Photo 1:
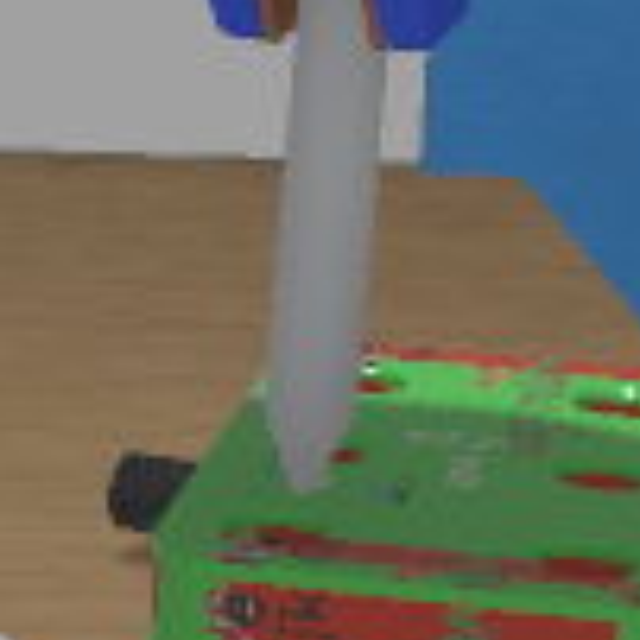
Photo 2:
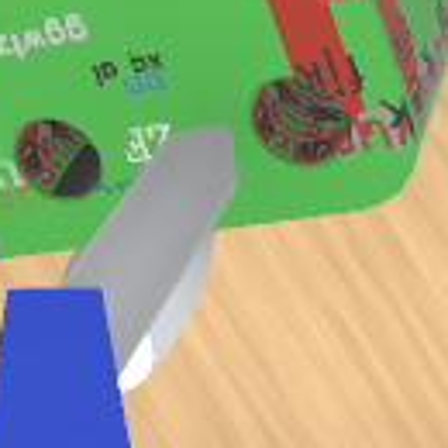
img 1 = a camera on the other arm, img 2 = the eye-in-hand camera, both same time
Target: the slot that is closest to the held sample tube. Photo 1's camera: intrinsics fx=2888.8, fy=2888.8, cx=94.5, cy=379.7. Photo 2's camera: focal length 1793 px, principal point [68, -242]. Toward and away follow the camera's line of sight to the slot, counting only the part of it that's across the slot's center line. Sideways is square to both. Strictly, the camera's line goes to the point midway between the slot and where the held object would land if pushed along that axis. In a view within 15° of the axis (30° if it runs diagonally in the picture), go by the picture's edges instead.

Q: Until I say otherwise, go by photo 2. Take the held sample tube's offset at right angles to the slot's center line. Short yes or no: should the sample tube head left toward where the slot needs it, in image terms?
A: No
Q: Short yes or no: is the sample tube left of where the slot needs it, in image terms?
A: Yes
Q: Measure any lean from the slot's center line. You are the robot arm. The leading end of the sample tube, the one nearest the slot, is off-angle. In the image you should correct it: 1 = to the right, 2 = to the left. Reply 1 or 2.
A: 2
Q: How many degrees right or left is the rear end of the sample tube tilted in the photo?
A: 3° left.
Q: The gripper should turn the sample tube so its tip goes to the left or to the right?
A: So the tip goes to the left.
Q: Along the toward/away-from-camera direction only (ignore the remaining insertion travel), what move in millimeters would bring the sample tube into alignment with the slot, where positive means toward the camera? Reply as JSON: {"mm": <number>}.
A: {"mm": 5.0}
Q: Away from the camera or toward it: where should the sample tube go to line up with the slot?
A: Toward it
